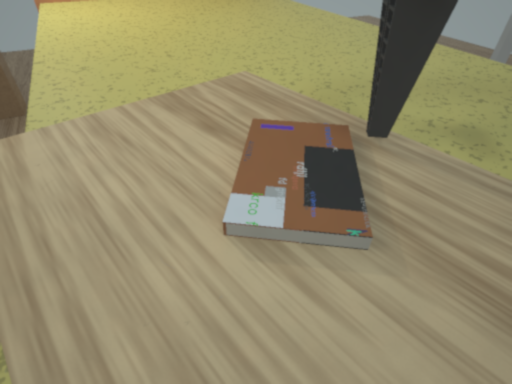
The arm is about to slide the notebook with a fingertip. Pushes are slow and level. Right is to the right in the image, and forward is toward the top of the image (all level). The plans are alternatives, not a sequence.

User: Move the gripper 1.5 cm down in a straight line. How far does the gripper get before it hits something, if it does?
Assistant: About 0.7 cm

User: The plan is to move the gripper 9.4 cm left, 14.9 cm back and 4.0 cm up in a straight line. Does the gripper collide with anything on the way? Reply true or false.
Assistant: false

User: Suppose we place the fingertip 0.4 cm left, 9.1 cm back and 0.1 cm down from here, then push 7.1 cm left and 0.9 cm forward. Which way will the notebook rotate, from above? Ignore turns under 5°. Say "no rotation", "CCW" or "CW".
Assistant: CW

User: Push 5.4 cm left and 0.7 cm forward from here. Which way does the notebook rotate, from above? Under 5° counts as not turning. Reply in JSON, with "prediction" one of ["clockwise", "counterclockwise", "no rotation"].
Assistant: {"prediction": "counterclockwise"}

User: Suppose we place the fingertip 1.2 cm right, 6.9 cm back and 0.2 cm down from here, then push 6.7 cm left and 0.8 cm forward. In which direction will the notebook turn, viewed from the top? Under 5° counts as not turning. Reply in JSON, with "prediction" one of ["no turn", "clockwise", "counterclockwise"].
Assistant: {"prediction": "no turn"}

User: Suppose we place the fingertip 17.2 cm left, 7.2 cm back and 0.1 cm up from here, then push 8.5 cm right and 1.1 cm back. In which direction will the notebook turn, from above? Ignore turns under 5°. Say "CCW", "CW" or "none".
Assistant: CCW

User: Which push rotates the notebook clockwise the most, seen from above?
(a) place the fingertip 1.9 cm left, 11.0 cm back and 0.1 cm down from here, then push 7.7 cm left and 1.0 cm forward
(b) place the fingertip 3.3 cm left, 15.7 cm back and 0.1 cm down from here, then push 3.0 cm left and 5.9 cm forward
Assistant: (a)

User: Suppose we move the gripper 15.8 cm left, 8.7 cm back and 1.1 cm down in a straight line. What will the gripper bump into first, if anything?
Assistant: The notebook

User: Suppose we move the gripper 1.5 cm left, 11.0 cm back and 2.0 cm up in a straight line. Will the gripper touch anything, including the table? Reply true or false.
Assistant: false

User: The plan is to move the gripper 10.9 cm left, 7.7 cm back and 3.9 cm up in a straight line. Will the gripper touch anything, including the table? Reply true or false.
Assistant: false

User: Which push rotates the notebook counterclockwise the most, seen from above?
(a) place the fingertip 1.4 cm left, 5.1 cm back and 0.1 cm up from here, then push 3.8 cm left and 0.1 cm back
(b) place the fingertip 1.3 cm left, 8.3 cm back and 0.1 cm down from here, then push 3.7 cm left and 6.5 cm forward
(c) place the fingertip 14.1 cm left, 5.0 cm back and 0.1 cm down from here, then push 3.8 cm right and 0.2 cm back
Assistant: (b)
